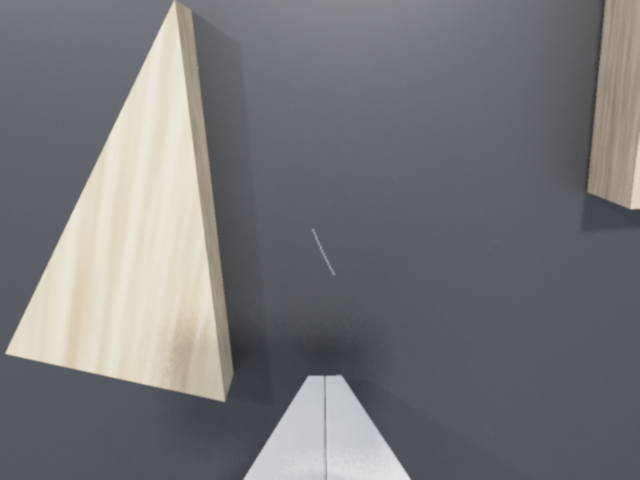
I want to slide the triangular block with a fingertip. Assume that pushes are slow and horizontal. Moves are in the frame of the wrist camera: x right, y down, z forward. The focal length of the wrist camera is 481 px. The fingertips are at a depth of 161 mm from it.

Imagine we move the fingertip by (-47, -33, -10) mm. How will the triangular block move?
It slides, and turns clockwise by about 10° (seen from above).
